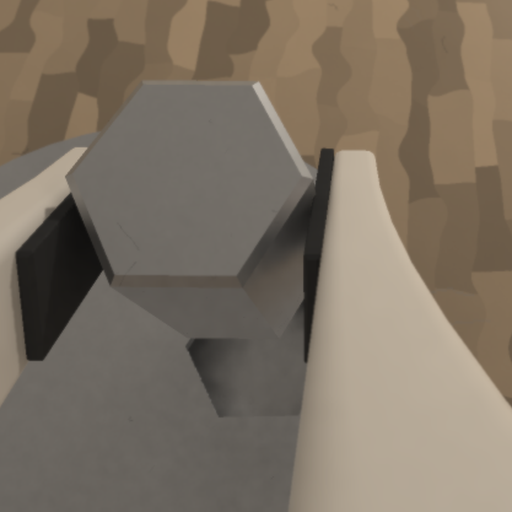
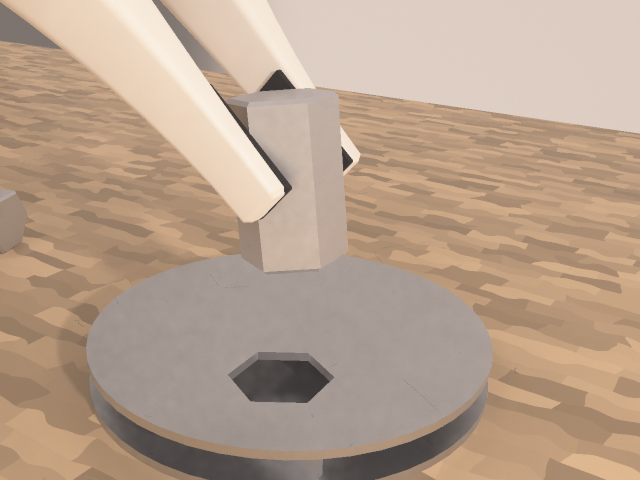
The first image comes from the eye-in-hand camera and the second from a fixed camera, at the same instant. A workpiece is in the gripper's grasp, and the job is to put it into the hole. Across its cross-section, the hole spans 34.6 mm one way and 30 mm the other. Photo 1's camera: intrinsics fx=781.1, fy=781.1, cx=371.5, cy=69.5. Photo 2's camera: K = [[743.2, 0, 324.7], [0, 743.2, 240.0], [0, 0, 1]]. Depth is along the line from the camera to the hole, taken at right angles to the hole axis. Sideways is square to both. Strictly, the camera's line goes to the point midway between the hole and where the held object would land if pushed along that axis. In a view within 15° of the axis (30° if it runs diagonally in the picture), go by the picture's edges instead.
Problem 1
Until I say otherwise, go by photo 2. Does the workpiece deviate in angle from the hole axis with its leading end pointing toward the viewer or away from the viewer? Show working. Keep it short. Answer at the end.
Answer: Leading end at (295, 258)
30 mm back along its center line: (286, 159)
If it were straight, that would be at (297, 161)
The difference has a component of 2.1 px away from the viewer
At about 0.94 px/mm, that's 2.1 / 0.94 = 2.2 mm
Its rear end leans asin(2.2 / 30) = 4° that way, so its leading end points toward the viewer
Answer: toward
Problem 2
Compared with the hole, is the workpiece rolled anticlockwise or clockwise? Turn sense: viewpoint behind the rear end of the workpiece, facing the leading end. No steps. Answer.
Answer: clockwise
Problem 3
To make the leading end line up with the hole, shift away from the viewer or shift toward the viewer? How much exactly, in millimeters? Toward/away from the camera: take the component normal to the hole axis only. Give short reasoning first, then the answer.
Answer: Photo 2: leading end at (295, 258), hole at (281, 375)
Photo 1: leading end at (240, 259), hole at (262, 345)
Let g be the gap along the axis, d the offset away from photo 2's camera, and s the offset to the right in photo 2
s ≈ 3.7 mm
In photo 2 it looks 34.8 mm out along the axis: 0.85 g + 0.53 d = 34.8
In photo 1 it looks 2.0 mm across the axis (right is positive): -0.99 d - 0.13 s = 2.0
Solving: g = 42.5 mm, d = -2.5 mm
Answer: 2.5 mm away
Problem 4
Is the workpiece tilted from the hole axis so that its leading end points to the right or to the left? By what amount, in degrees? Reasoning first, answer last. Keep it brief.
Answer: Leading end at (295, 258)
30 mm back along its center line: (286, 159)
If it were straight, that would be at (297, 161)
The difference has a component of 11.0 px to the left
At about 3.49 px/mm, that's 11.0 / 3.49 = 3.2 mm
Its rear end leans asin(3.2 / 30) = 6° that way, so its leading end points to the right
Answer: 6° right
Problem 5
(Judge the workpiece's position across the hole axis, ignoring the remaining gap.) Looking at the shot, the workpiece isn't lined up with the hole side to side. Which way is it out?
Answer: Right
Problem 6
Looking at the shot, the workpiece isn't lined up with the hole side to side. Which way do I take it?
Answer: Left
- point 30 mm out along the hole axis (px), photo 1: (246, 304)
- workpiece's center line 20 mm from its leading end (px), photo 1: (223, 232)
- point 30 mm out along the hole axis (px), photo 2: (282, 292)
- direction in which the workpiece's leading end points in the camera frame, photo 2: [0.07, 0.95, 0.30]
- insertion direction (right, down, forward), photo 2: [-0.04, 0.93, 0.37]
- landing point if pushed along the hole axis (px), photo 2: (292, 380)
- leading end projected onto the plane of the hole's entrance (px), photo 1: (263, 325)
